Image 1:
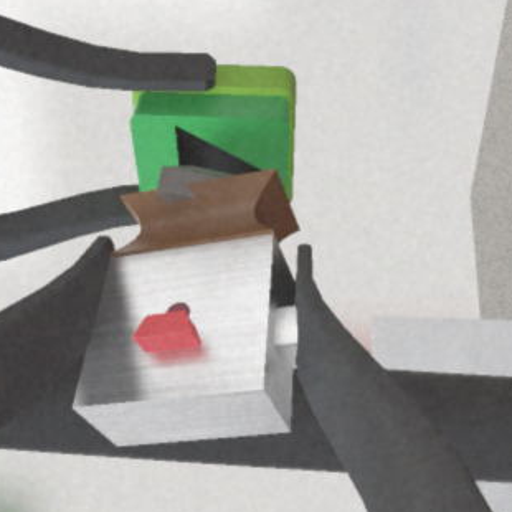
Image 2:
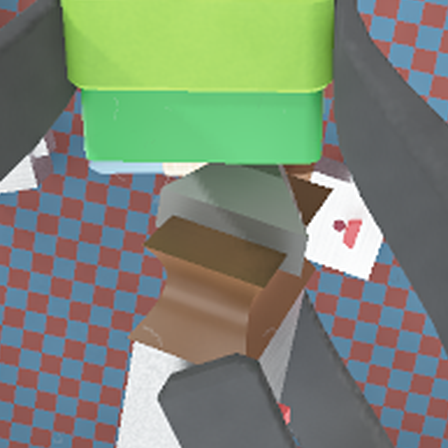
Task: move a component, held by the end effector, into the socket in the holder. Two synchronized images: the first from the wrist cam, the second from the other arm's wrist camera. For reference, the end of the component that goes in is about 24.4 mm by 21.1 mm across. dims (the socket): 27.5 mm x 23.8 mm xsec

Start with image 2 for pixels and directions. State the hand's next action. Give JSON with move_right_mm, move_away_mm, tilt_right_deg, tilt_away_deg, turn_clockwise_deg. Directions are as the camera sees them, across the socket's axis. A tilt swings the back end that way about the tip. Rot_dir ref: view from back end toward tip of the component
{"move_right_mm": -5.9, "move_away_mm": -1.4, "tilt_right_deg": 11, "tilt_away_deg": 0, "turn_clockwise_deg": 17}
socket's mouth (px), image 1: [212, 176]
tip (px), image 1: [216, 181]
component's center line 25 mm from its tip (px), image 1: [204, 269]
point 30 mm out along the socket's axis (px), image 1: [200, 258]
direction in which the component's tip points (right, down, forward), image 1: [0.03, -0.82, 0.58]
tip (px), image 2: [257, 160]
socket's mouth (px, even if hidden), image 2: [218, 106]
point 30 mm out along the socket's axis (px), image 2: [222, 276]
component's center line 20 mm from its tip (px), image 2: [235, 269]
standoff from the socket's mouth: 10.1 mm
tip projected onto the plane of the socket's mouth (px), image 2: [256, 101]
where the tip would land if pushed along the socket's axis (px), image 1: [220, 156]

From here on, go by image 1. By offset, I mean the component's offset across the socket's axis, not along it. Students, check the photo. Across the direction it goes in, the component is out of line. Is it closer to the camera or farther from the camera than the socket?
Closer

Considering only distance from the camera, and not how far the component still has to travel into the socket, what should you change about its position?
Move it farther from the camera

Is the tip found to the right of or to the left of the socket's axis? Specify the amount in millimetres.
1.0 mm right
